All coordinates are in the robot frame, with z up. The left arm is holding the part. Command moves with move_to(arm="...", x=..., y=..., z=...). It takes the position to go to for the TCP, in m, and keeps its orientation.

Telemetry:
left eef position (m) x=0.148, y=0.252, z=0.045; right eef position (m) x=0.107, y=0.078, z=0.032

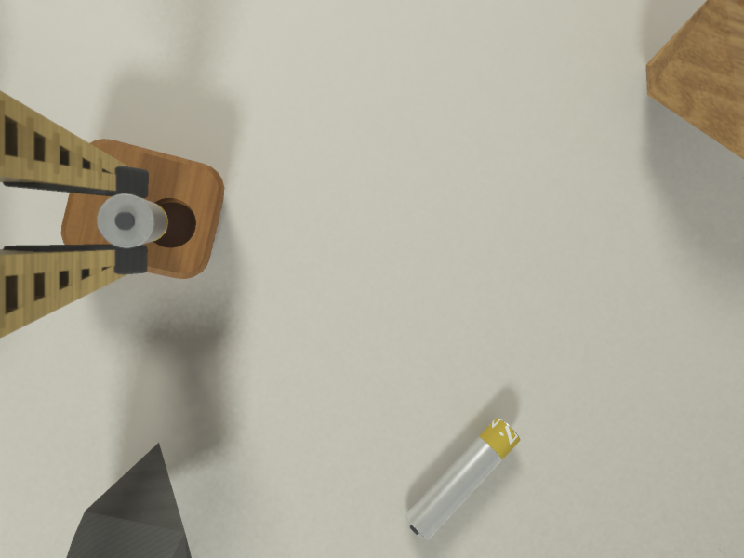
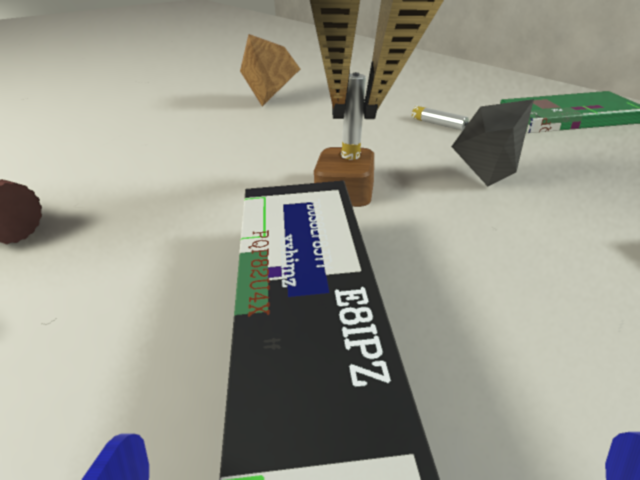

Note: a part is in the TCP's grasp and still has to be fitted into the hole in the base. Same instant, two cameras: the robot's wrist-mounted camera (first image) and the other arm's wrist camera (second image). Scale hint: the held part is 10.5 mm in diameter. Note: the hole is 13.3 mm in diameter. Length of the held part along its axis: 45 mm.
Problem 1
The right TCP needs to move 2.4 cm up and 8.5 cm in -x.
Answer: move_to(arm="right", x=0.022, y=0.078, z=0.056)
